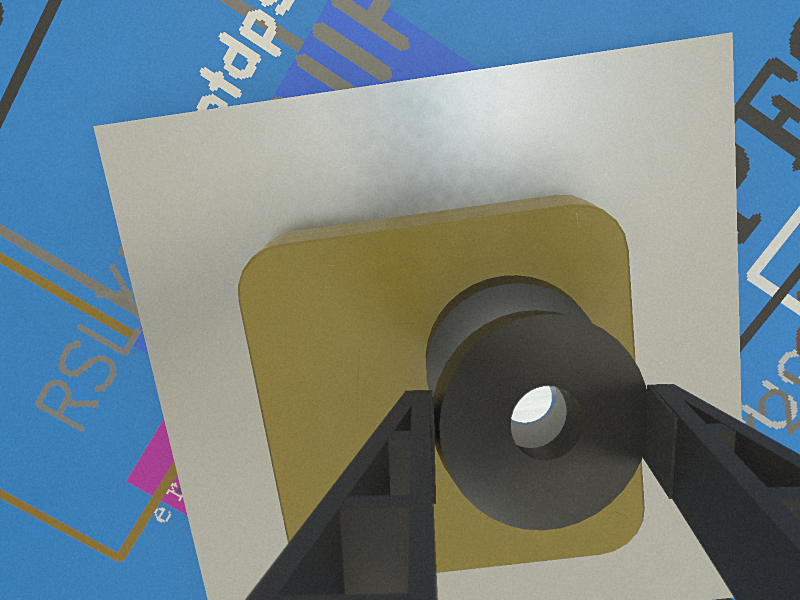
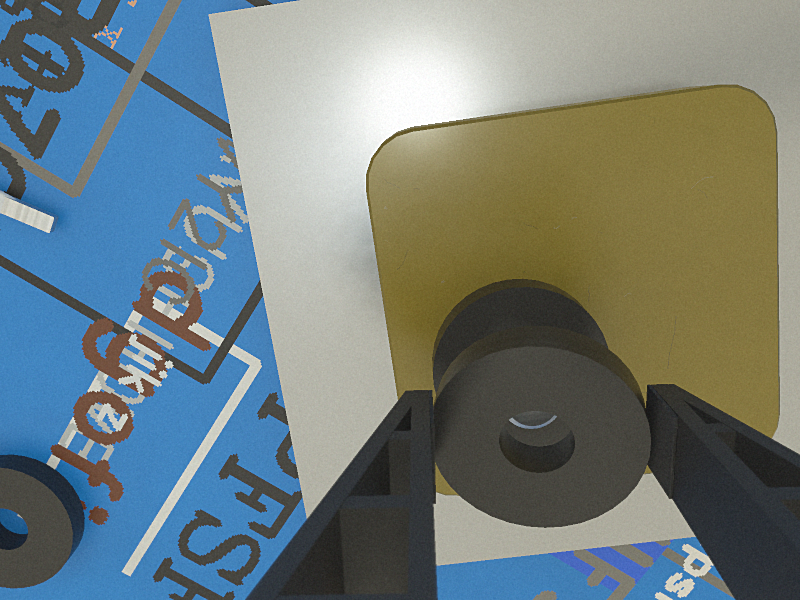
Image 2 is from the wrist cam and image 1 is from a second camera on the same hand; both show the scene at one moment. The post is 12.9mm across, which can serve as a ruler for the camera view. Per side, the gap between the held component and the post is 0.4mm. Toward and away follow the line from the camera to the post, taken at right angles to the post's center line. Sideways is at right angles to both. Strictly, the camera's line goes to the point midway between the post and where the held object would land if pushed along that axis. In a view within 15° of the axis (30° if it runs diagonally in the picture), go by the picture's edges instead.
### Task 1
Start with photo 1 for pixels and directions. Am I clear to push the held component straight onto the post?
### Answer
Not yet. Tilt the held component's tail end 13° to the left and 6° away from the viewer, pivoting on its leading end. Then guide it straight on.
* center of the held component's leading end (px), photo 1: (532, 413)
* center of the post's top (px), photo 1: (525, 398)
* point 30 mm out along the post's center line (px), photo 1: (552, 468)
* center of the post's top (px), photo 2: (533, 402)
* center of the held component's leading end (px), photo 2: (537, 417)
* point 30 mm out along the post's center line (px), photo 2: (561, 473)
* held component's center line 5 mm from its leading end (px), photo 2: (537, 432)
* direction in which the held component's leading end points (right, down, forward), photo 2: [0.18, -0.42, 0.89]
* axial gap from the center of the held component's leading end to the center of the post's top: 7.5 mm
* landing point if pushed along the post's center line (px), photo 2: (531, 402)
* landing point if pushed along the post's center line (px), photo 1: (526, 398)
